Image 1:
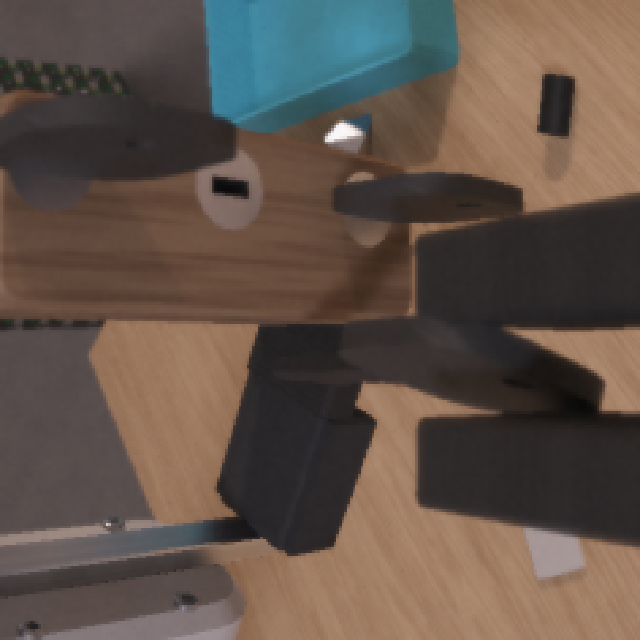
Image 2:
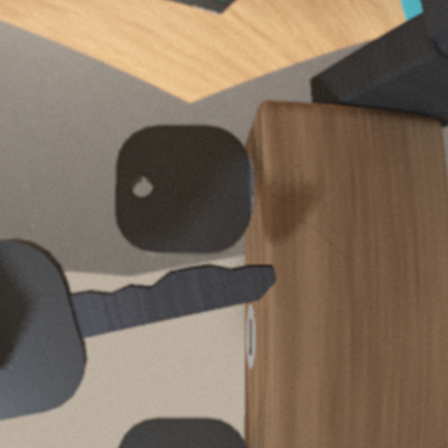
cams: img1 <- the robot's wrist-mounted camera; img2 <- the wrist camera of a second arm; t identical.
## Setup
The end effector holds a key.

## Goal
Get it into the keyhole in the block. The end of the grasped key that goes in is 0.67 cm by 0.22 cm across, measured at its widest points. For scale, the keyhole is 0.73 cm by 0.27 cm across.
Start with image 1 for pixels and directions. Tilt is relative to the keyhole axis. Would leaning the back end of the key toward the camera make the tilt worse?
Yes

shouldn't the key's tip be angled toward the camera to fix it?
yes

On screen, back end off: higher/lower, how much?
Higher, 3°

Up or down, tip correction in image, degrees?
Up 3°

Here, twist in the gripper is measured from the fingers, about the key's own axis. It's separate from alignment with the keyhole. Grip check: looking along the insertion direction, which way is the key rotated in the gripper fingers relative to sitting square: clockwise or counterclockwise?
Clockwise

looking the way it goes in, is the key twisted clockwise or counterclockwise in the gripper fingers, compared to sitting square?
clockwise

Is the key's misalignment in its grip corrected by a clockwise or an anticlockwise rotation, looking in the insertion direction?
Anticlockwise

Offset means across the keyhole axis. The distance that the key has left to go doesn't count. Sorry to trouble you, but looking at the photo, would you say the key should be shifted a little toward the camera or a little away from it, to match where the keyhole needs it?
toward

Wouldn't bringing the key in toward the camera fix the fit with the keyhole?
Yes

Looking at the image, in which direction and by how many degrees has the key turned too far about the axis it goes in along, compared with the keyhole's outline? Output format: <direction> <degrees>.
clockwise 17

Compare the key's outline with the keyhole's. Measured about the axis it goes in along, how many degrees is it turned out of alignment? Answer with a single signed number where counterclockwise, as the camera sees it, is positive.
-17 degrees

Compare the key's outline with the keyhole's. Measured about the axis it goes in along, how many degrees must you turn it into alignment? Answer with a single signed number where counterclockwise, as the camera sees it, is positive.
+17 degrees

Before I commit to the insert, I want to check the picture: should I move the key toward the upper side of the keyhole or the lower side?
Move it toward the upper side in the picture.

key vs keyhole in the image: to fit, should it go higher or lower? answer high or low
high
